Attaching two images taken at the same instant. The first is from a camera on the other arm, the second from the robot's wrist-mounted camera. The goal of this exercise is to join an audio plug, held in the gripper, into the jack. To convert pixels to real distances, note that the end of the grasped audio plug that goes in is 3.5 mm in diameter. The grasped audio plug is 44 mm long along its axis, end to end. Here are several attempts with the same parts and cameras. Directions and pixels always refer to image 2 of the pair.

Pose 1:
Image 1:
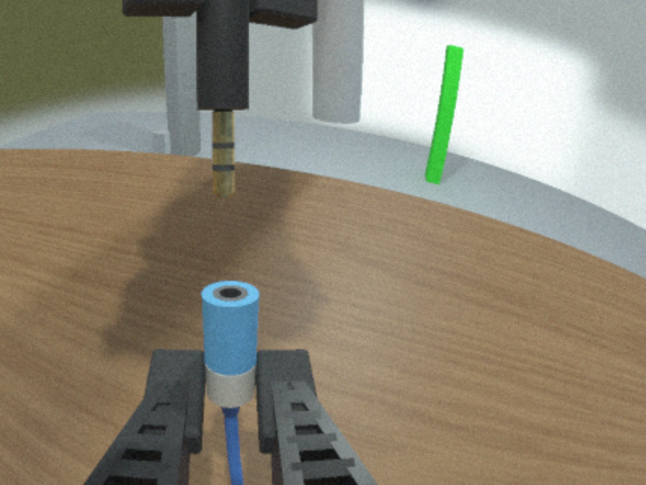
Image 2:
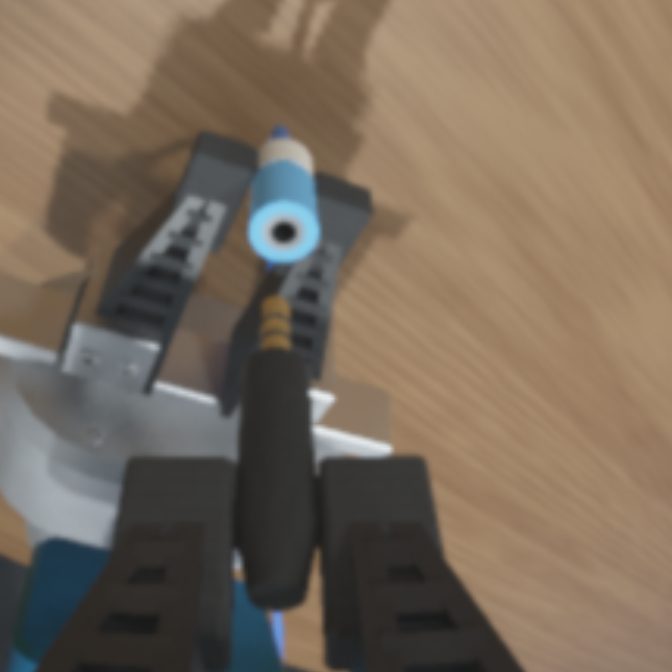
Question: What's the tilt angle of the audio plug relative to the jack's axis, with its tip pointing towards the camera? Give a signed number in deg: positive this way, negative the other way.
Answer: -1

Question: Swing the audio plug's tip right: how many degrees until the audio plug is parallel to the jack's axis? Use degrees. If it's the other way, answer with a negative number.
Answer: 0

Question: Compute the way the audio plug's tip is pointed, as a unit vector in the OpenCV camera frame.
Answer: [-0.02, -0.59, 0.80]

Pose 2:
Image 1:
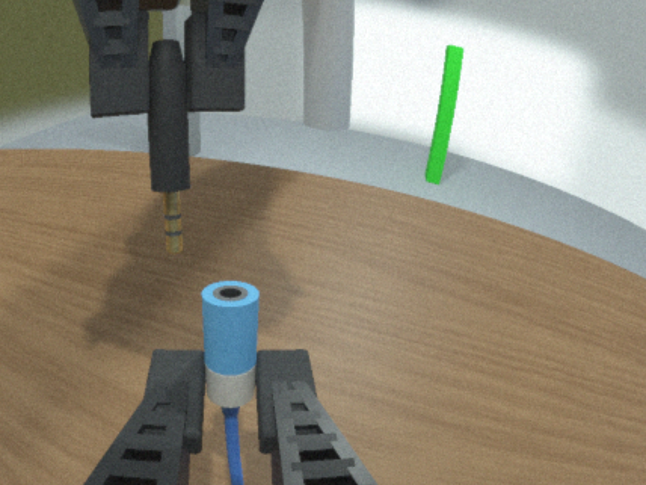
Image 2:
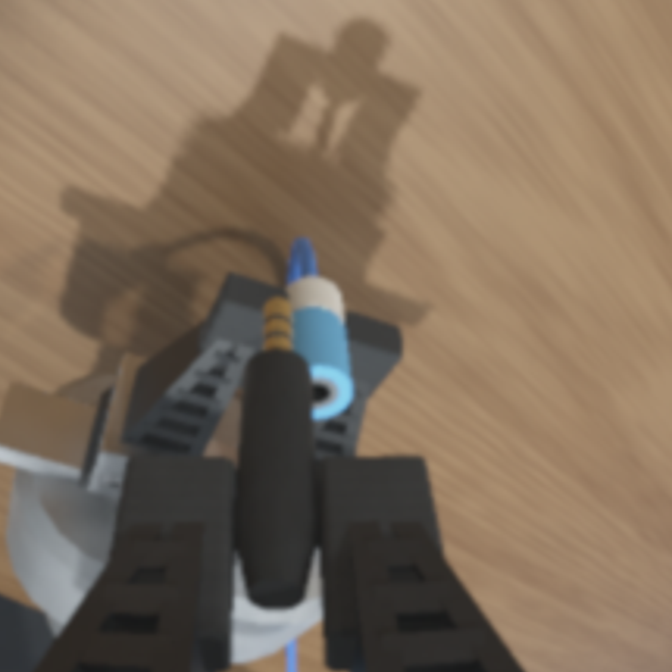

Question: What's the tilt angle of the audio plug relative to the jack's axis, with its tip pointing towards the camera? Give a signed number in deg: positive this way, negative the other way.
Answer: -1

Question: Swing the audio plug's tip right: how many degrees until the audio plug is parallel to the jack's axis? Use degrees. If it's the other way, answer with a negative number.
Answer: -1

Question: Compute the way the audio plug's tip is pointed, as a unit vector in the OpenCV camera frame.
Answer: [-0.01, -0.59, 0.81]

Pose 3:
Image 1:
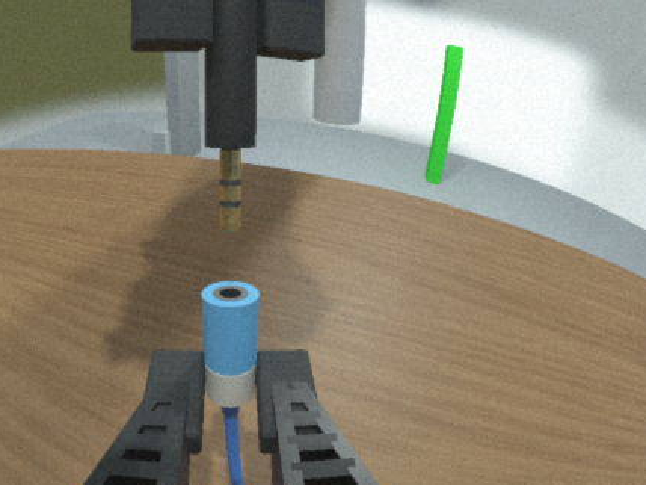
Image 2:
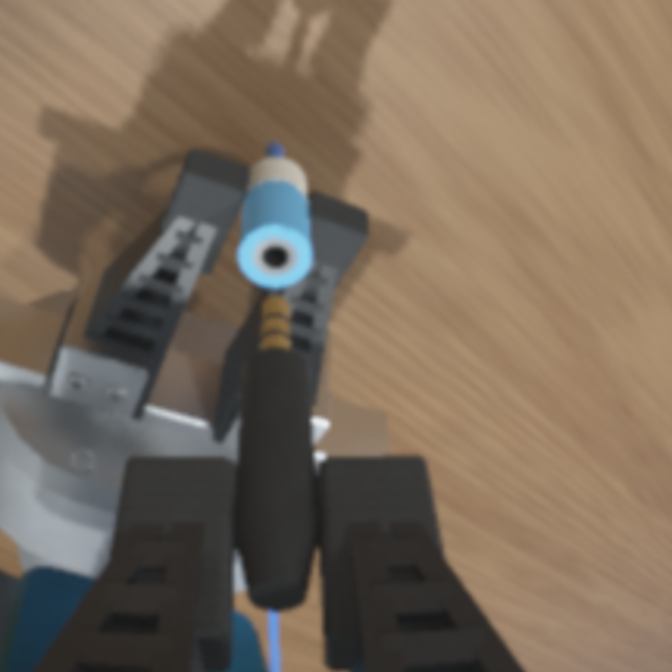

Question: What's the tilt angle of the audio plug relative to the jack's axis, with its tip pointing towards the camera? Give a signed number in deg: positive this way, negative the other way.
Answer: 0

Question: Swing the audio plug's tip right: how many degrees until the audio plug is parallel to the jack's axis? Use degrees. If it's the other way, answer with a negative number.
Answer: 0

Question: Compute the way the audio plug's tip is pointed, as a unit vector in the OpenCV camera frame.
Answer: [-0.02, -0.59, 0.80]
